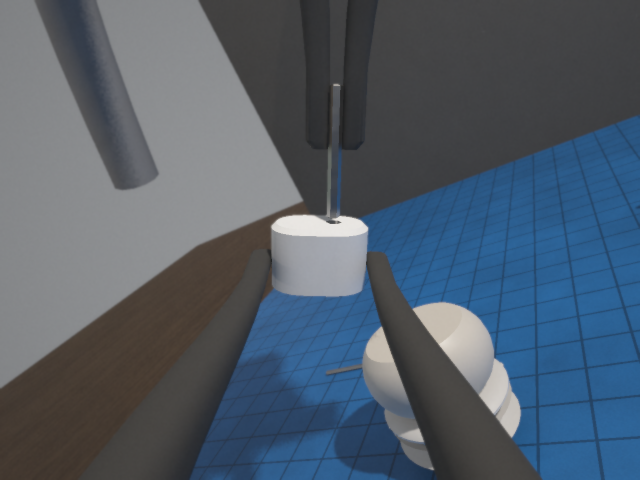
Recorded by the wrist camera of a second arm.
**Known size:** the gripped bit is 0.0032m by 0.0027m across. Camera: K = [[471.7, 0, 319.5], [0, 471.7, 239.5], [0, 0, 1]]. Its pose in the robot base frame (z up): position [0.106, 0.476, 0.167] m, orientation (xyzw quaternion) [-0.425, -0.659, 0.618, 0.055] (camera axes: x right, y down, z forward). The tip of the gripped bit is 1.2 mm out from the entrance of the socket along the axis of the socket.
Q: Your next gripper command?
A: It's lined up and straight, so push it straight in.
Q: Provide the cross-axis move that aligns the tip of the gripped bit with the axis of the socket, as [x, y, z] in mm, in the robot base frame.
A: [-0.1, 0.1, -0.1]
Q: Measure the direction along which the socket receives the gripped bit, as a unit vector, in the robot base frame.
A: [0.31, -0.36, -0.88]
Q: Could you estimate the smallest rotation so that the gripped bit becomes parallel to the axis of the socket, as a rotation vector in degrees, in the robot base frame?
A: [0, 0, 0]
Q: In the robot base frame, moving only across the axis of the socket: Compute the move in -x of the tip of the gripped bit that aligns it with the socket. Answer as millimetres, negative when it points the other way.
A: +0.1
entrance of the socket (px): (333, 222)
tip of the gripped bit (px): (333, 217)
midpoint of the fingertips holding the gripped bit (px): (334, 148)
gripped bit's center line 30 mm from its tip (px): (336, 88)
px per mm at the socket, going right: 4.1
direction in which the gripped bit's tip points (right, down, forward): [-0.02, 0.96, 0.29]
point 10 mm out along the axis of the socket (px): (334, 181)
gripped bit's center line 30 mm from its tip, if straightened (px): (337, 88)
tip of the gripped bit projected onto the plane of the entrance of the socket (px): (333, 222)
